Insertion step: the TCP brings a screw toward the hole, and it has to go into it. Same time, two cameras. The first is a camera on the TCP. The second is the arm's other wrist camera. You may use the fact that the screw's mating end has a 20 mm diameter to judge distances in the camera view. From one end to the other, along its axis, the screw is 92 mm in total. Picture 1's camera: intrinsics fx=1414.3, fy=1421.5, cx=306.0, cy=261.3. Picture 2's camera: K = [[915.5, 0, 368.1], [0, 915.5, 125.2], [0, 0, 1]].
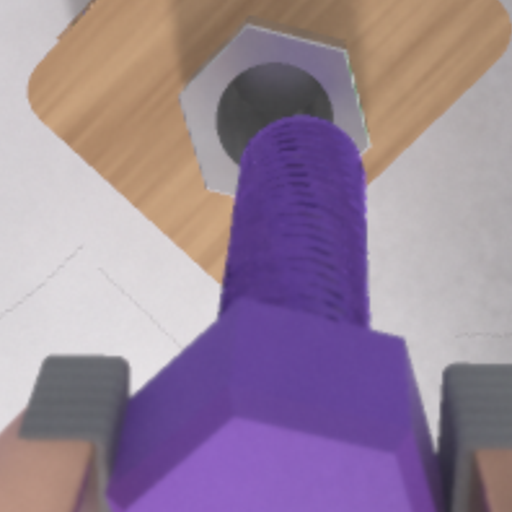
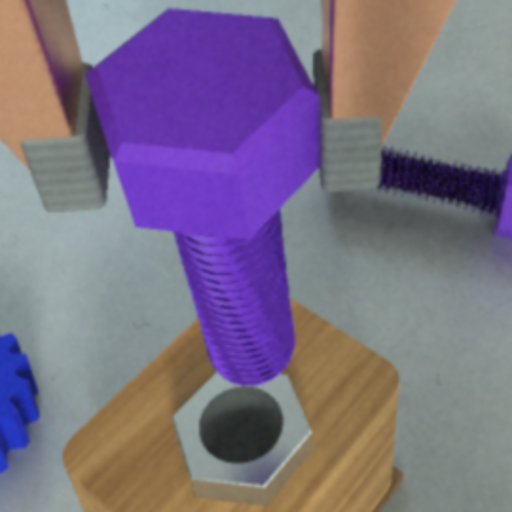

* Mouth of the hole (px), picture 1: (274, 121)
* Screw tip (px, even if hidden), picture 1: (302, 172)
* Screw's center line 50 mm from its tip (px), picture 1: (292, 332)
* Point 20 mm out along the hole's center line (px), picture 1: (272, 149)
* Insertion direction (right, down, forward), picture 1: [0.00, -0.32, 0.95]
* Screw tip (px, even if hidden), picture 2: (251, 346)
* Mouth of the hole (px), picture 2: (241, 423)
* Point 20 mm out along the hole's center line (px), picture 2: (234, 380)
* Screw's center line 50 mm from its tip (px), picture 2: (228, 227)
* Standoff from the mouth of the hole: 33.2 mm
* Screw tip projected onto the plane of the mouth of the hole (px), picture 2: (260, 421)
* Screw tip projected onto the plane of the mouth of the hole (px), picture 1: (302, 122)

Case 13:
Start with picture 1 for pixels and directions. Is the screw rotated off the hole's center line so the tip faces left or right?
Right

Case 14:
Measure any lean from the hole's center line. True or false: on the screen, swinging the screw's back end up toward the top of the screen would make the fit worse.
False
